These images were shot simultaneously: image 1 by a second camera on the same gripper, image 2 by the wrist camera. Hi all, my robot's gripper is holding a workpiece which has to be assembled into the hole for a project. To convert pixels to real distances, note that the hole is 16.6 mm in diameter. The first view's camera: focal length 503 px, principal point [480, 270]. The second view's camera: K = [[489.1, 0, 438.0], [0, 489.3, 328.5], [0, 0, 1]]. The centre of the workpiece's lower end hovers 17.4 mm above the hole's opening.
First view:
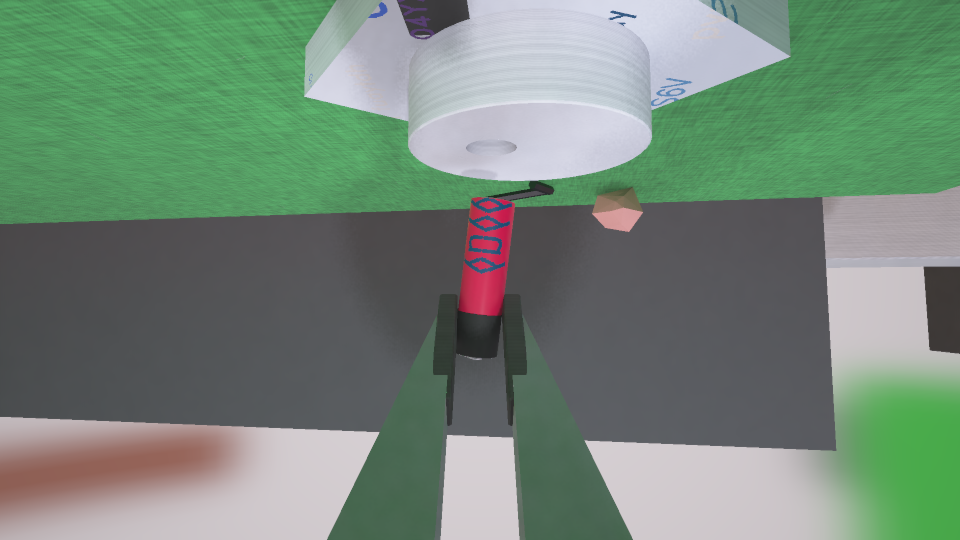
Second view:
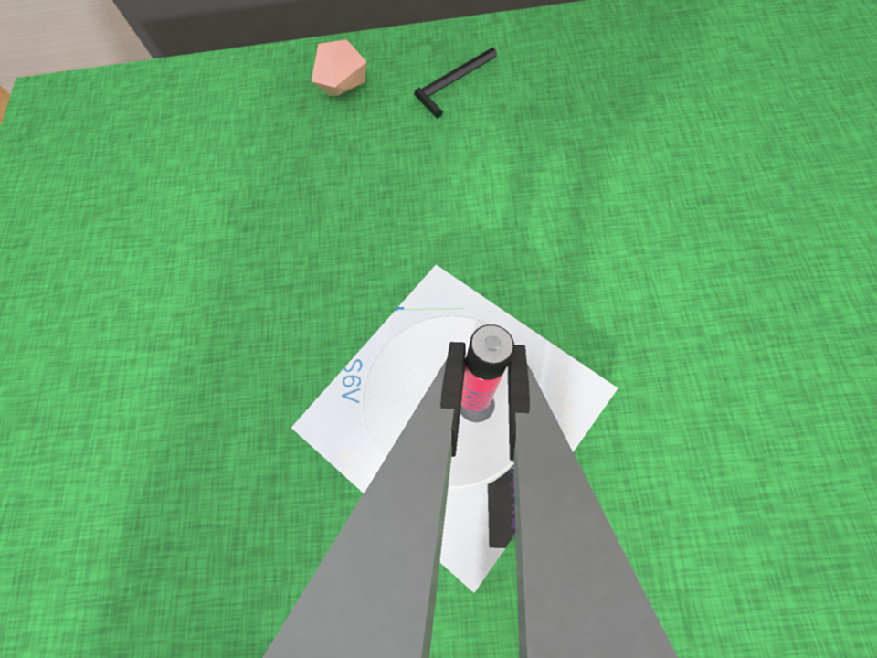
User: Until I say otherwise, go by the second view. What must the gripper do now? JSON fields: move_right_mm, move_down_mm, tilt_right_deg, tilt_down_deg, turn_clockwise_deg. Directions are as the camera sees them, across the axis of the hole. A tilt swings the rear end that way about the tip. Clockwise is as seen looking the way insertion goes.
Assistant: {"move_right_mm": 0.6, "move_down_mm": -0.4, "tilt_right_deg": -7, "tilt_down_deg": 5, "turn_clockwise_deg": 0}
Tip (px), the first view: [493, 200]
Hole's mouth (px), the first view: [491, 148]
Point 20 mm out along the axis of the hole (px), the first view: [491, 208]
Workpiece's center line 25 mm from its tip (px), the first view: [484, 277]
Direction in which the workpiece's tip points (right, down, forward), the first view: [0.12, -0.99, -0.01]
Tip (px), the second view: [474, 395]
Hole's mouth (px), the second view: [476, 403]
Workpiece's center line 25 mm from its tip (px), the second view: [482, 372]
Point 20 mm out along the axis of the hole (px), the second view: [476, 392]
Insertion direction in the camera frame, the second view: [0.08, 0.37, 0.93]
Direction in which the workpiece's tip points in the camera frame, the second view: [-0.05, 0.45, 0.89]
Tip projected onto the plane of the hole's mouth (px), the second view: [474, 404]
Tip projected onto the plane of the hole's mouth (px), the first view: [493, 147]
